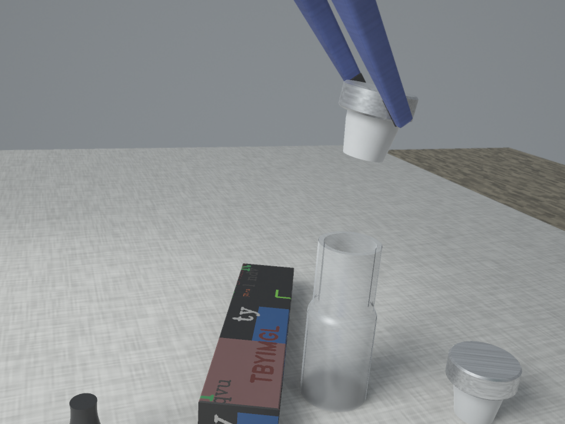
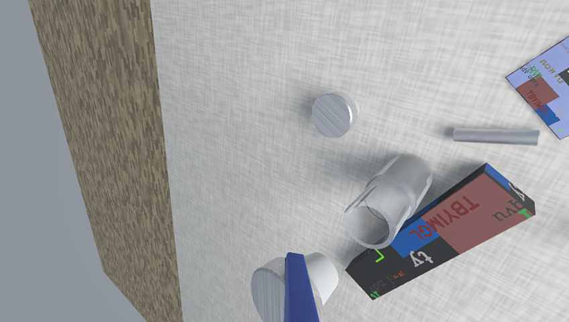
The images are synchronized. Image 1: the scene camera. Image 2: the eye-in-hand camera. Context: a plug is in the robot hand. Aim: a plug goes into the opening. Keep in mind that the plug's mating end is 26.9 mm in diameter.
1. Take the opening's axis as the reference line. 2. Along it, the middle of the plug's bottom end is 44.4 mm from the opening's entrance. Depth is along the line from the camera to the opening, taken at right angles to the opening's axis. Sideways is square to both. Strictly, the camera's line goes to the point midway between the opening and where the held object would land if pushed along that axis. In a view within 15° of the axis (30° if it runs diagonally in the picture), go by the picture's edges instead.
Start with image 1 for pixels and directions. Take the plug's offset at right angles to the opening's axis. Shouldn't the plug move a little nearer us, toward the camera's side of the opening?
Yes
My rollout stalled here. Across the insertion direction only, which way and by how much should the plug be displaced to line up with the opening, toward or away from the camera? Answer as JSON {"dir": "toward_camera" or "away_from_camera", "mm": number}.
{"dir": "toward_camera", "mm": 9}
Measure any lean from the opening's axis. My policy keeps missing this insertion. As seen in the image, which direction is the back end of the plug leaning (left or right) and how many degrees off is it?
Right, 8 degrees
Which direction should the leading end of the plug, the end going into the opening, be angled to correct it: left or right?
right
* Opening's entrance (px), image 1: (350, 242)
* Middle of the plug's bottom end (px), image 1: (363, 156)
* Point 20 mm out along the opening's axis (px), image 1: (354, 206)
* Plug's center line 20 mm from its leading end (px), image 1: (373, 117)
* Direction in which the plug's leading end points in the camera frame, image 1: [-0.22, 0.93, 0.30]
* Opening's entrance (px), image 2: (367, 225)
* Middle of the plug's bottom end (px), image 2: (322, 270)
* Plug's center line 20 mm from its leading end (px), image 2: (297, 290)
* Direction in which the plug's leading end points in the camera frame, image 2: [0.70, -0.23, 0.67]
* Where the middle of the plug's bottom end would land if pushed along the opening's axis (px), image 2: (356, 229)
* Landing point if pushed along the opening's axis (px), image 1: (353, 236)
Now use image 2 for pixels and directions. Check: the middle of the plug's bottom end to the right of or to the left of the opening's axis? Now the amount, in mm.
4 mm left
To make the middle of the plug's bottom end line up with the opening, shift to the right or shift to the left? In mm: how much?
4 mm right
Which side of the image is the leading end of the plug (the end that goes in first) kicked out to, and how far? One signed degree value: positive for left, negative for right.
-9°
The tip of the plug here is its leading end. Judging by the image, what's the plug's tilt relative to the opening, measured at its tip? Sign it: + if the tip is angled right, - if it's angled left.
9°
